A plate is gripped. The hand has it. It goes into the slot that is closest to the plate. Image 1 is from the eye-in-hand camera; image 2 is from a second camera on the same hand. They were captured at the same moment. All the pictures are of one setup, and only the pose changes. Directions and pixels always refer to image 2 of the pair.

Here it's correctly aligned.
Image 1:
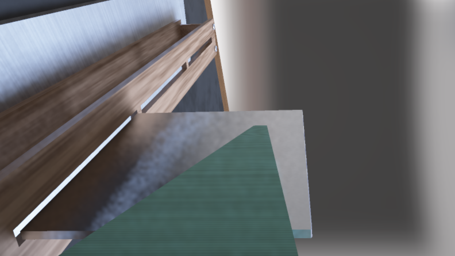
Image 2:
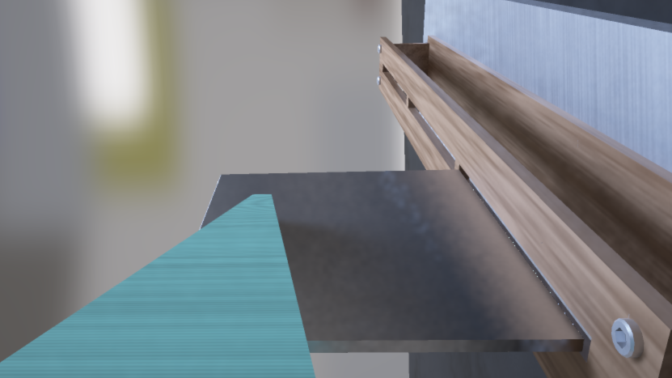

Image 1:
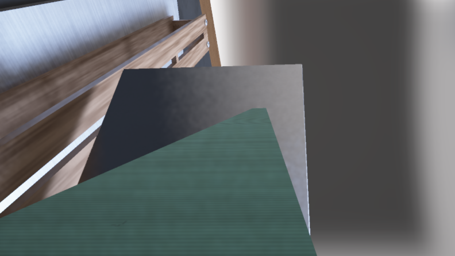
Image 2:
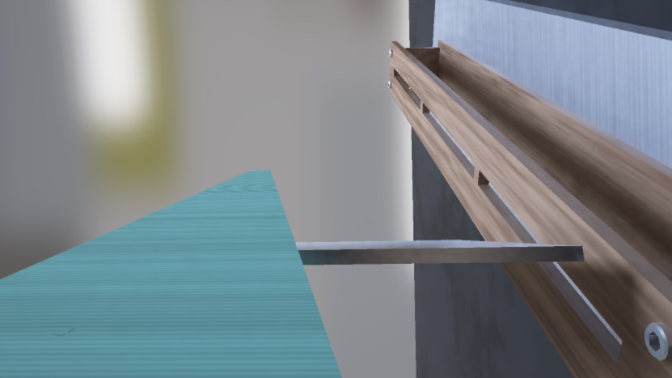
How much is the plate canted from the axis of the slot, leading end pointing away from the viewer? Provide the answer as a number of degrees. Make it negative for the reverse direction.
0
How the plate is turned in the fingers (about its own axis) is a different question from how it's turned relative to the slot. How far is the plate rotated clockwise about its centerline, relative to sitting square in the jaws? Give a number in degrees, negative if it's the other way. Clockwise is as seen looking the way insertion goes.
-28
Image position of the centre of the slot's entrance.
(528, 239)
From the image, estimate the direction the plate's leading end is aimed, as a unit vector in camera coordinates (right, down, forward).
[1.00, -0.02, -0.05]

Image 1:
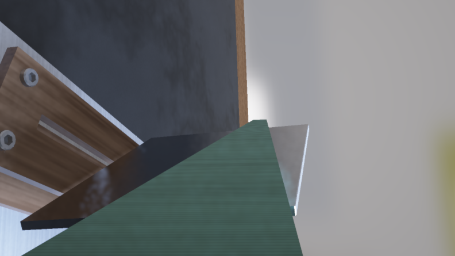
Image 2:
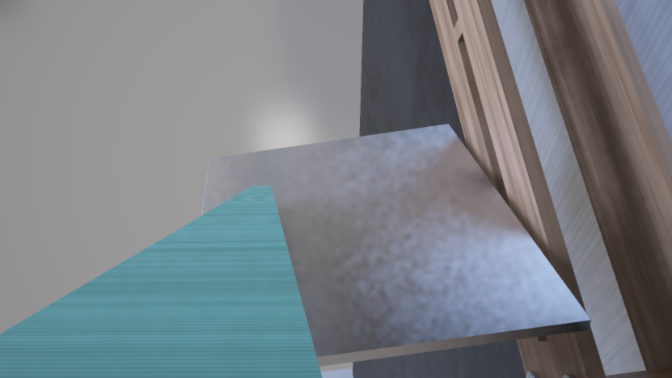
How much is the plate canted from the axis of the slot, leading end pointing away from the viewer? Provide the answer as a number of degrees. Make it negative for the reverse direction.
-1
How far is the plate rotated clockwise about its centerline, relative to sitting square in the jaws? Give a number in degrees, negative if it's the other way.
10
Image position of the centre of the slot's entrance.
(497, 173)
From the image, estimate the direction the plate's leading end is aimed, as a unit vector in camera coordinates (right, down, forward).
[0.99, -0.14, -0.02]
